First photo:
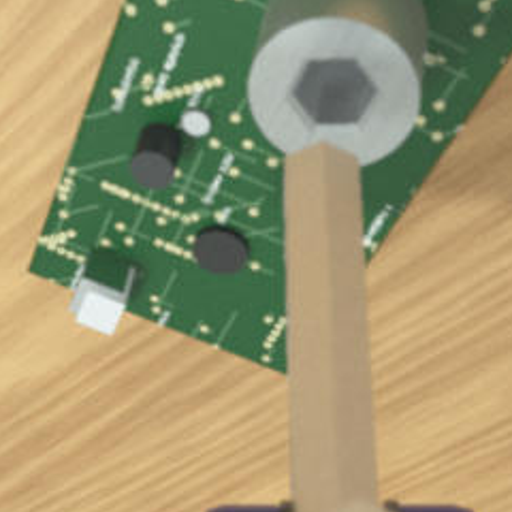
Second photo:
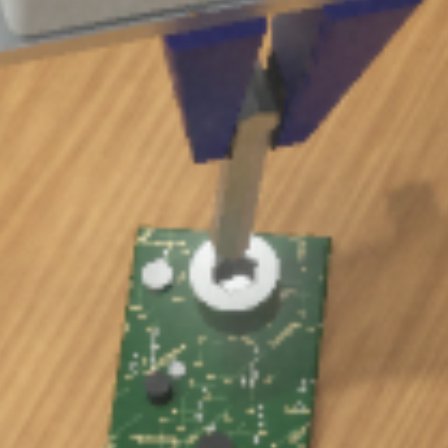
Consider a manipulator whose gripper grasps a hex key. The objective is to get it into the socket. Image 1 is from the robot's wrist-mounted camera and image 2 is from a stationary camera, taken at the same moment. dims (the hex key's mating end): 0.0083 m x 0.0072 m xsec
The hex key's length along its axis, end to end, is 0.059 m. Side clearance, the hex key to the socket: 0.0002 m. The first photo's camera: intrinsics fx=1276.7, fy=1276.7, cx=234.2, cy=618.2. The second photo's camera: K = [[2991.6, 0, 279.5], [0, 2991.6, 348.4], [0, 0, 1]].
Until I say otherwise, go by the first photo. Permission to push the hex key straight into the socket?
Not yet. Swing the hex key's back end 9° left and 3° toward the camera, pivoting on its tip. Turn it 22° clockwise, as seen from its back end. Then guide it straight in.
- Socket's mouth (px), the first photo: (333, 97)
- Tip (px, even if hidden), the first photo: (320, 169)
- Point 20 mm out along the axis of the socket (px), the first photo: (309, 229)
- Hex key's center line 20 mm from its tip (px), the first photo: (326, 327)
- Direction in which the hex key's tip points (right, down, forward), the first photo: [0.00, -0.89, 0.45]
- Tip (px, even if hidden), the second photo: (229, 244)
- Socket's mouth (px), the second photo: (234, 271)
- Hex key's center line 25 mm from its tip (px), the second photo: (239, 184)
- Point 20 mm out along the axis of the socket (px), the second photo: (224, 222)
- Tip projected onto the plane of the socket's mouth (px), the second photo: (234, 271)
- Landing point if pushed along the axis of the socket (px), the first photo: (333, 97)
